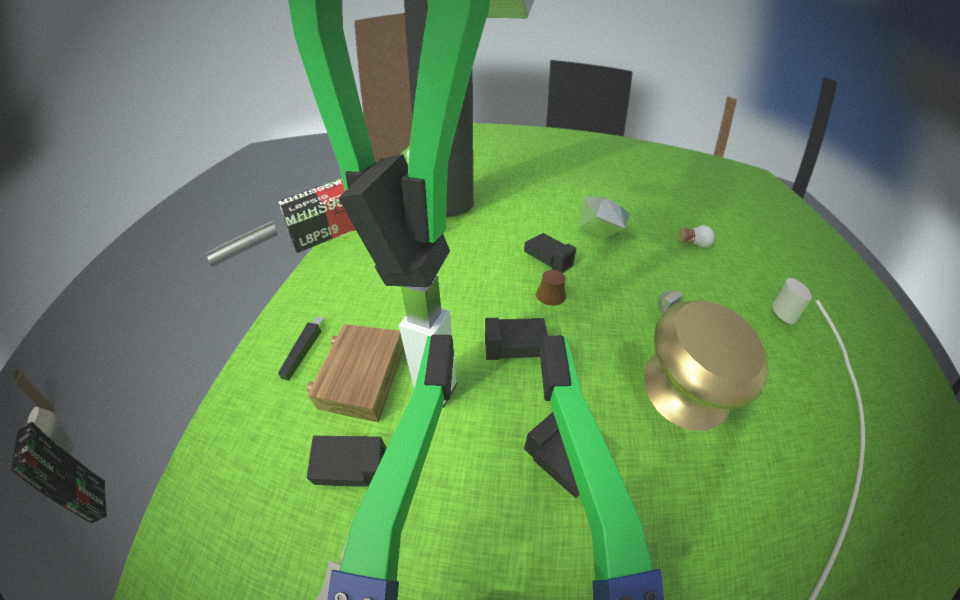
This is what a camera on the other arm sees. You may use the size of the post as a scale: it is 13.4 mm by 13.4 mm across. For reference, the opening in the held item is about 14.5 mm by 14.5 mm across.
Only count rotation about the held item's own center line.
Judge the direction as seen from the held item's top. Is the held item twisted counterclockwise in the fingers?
Yes
